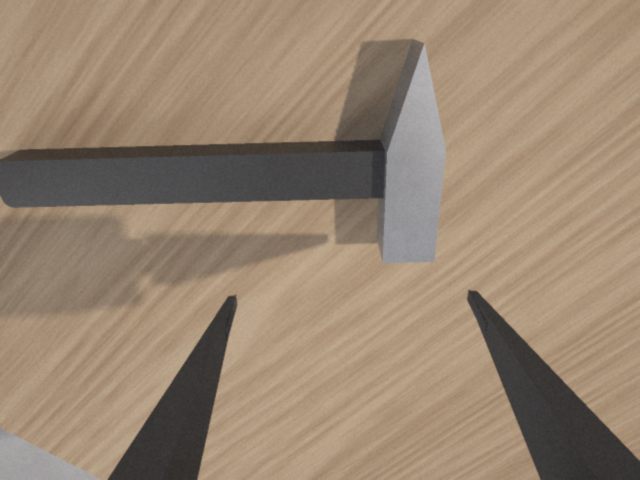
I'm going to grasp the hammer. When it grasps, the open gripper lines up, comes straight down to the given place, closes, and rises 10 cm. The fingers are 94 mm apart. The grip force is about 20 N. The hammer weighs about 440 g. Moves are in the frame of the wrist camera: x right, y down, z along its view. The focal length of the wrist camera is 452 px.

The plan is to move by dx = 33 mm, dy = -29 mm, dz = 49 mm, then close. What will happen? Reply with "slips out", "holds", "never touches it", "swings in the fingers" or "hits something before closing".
holds
